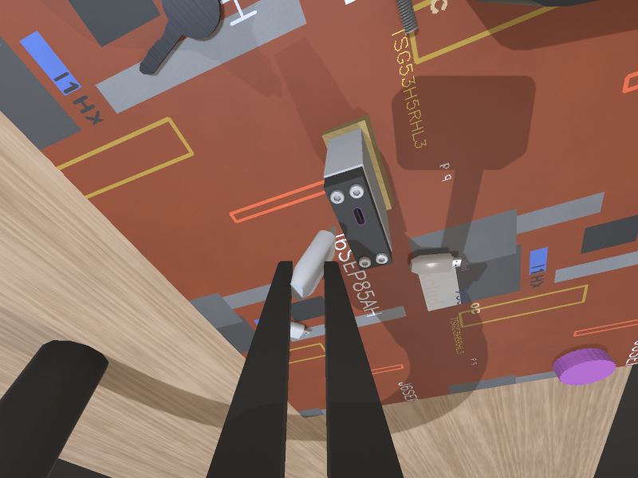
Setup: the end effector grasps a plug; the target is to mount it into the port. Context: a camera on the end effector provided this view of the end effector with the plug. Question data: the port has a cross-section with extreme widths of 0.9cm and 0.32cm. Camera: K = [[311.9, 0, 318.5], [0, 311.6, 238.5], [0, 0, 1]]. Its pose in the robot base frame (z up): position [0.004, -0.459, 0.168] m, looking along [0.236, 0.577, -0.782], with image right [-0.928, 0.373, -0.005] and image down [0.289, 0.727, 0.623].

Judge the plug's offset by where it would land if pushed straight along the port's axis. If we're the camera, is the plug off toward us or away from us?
away from us
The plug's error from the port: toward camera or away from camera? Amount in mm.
Away from camera, 4 mm.
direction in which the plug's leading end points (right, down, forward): [0.42, -0.63, 0.66]
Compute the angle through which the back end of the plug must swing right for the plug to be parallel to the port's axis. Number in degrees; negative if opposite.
20
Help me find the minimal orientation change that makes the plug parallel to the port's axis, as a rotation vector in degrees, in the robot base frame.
[-5, -20, 0]
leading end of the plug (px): (333, 233)
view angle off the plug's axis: 46 deg
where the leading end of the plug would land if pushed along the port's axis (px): (334, 223)
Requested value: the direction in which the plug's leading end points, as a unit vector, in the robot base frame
[-0.41, 0.08, -0.91]
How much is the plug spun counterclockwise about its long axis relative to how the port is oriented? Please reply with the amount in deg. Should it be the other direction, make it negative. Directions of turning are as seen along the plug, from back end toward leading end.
-24
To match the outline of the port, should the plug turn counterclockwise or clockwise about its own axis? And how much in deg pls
counterclockwise, 24 deg
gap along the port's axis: 7 mm
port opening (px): (359, 216)
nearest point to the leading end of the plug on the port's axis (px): (359, 225)
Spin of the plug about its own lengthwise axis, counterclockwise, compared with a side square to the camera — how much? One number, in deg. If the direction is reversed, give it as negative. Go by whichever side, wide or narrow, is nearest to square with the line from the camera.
20
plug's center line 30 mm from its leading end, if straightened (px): (329, 286)
